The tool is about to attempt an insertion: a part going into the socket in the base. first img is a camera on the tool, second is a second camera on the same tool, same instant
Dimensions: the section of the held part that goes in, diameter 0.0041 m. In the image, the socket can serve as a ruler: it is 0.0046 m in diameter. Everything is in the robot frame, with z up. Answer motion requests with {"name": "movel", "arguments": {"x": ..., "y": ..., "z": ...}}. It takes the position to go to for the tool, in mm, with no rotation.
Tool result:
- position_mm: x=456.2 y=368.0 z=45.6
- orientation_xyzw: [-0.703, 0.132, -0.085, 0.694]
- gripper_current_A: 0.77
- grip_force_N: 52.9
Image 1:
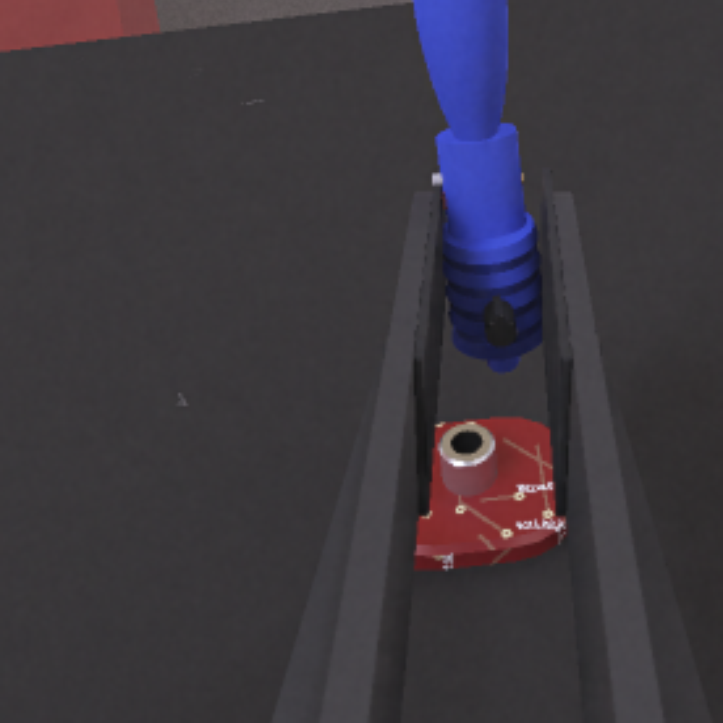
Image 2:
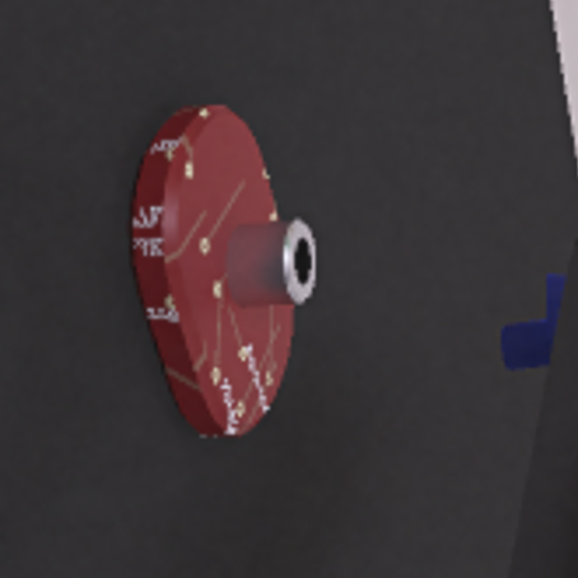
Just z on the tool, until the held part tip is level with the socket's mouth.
{"name": "movel", "arguments": {"x": 456.2, "y": 368.0, "z": 26.0}}
